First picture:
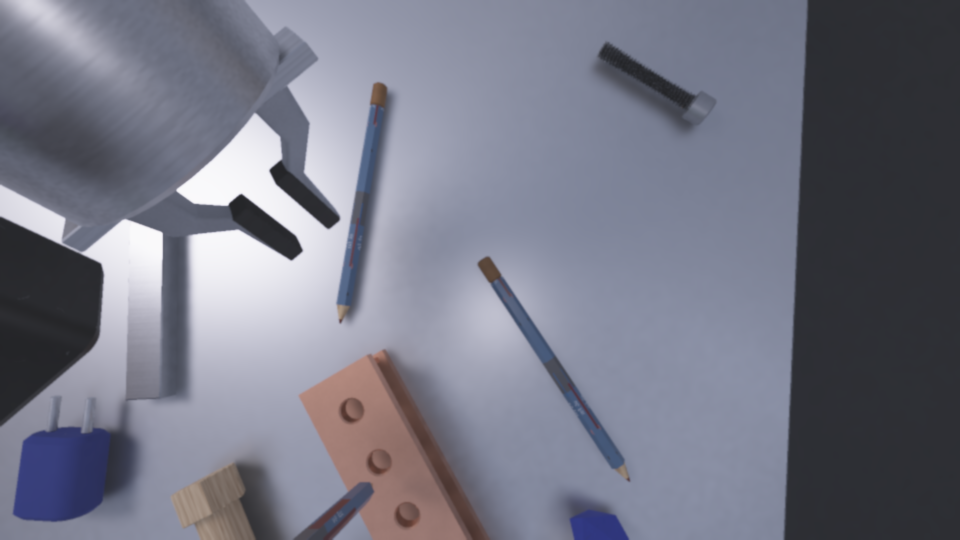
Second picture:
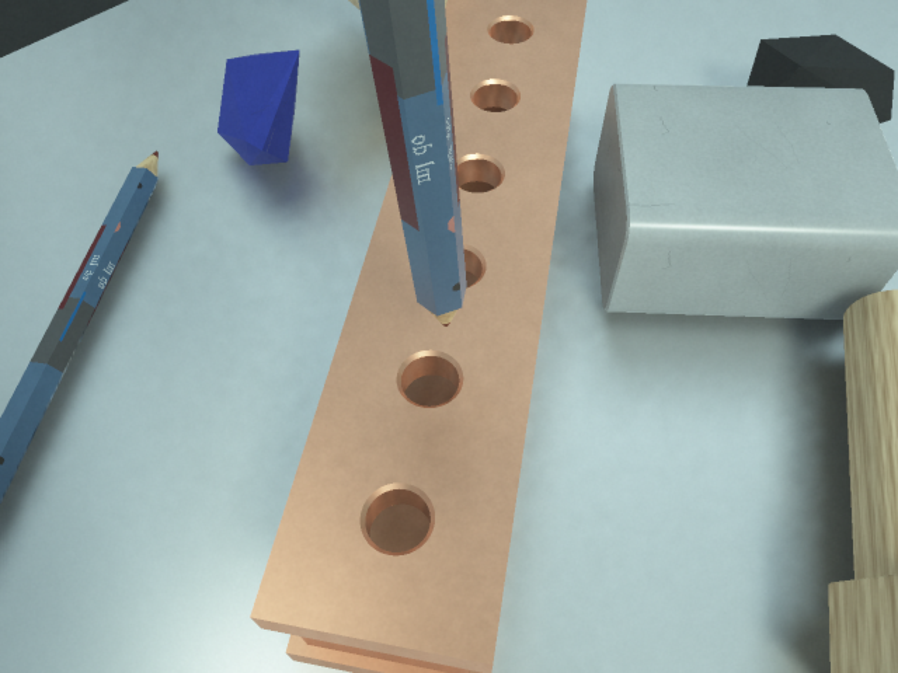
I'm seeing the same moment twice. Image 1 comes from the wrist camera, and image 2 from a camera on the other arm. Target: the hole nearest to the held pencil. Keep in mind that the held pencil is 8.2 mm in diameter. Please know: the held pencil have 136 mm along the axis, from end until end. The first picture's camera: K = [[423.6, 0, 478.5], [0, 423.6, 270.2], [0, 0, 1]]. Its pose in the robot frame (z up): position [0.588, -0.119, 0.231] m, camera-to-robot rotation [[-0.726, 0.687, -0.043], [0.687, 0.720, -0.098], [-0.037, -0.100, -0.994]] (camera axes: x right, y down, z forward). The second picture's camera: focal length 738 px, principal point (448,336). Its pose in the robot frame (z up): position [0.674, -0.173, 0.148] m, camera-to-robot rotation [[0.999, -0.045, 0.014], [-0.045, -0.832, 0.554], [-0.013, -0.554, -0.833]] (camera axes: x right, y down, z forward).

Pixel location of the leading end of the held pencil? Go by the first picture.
(372,484)
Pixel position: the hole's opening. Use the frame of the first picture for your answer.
(378,462)
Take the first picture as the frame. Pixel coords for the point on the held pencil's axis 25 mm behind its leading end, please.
(351,504)
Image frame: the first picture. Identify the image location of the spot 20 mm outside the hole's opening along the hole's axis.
(365,480)
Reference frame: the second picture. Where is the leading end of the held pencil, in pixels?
(446,324)
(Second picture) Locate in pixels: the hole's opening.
(429,378)
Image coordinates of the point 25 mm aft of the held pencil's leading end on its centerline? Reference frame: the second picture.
(434,237)
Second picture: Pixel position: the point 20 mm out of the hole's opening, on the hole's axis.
(425,313)
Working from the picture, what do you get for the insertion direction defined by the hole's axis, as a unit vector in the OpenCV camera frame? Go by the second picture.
[0.01, 0.55, 0.83]
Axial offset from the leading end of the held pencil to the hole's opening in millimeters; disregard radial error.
11.1 mm
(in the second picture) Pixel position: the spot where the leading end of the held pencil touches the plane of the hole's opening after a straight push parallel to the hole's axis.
(447,359)
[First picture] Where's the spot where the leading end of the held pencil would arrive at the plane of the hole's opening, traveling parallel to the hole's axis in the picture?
(379,474)
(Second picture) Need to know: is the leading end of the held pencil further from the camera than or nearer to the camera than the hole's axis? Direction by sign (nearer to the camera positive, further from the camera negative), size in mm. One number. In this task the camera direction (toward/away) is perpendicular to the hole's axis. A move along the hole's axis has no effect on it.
-3.8
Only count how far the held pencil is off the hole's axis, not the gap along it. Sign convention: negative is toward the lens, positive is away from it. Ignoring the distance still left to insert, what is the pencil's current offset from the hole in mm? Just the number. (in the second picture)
3.8
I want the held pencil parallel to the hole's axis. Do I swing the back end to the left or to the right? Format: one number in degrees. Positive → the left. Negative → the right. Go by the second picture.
-3
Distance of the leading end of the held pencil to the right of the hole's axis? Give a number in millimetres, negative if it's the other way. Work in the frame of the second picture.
3.2
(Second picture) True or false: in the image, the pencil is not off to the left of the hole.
True
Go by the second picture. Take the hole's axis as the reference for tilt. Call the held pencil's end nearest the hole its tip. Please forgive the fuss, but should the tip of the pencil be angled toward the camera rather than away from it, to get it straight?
Yes
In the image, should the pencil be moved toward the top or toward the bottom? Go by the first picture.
Top
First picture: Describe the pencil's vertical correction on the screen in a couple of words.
Move it up
